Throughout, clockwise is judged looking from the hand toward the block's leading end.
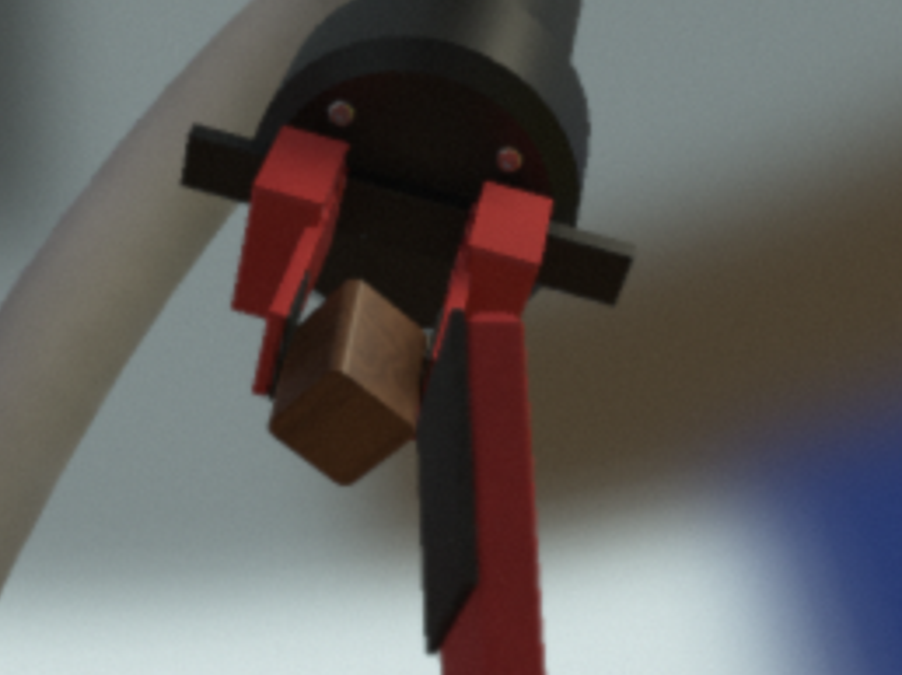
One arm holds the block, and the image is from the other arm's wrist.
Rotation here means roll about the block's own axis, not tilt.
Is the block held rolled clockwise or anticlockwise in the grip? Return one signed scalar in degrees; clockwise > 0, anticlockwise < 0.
-29.9
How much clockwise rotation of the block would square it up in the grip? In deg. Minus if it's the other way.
29.9
